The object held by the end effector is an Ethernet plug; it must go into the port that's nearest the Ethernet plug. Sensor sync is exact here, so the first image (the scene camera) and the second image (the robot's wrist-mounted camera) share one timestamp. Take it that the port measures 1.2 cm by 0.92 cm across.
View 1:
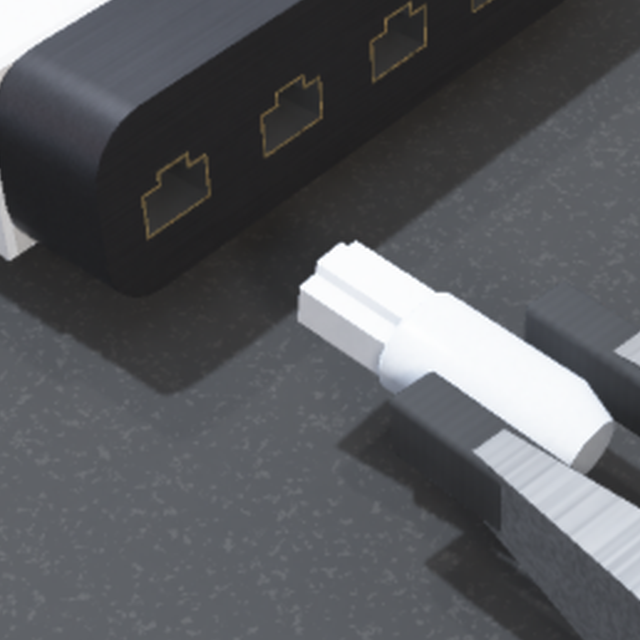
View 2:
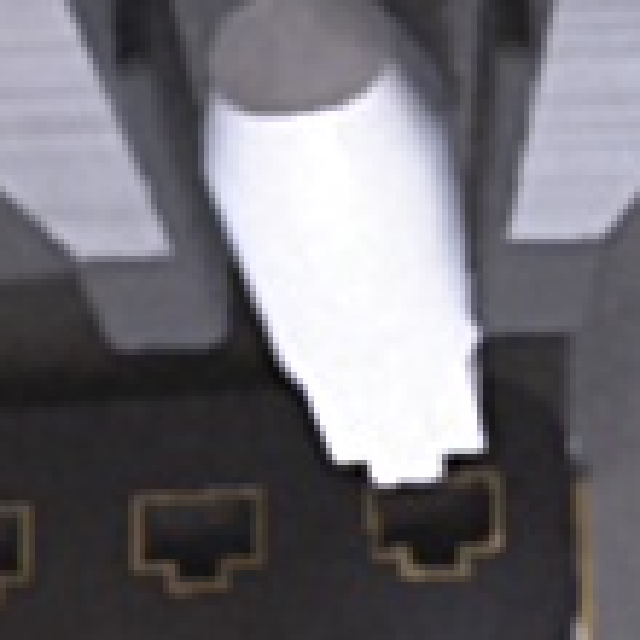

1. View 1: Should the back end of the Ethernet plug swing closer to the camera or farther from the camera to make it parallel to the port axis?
closer
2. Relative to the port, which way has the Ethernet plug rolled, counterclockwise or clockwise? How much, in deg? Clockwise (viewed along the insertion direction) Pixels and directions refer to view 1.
0°
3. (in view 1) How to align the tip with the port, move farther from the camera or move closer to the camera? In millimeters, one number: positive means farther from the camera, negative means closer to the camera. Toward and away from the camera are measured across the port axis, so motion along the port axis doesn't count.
0
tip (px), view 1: (325, 280)
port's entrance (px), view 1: (176, 196)
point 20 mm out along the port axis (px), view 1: (278, 253)
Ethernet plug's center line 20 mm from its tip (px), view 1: (442, 357)
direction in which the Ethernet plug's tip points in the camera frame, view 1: [-0.76, -0.52, 0.39]
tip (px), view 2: (407, 417)
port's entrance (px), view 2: (433, 514)
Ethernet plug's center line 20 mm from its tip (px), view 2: (368, 283)
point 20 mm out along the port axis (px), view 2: (415, 450)
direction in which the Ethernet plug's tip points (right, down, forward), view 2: [0.16, 0.30, 0.94]
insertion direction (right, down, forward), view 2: [0.11, 0.16, 0.98]
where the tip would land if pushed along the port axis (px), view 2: (435, 516)
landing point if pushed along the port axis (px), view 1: (176, 195)
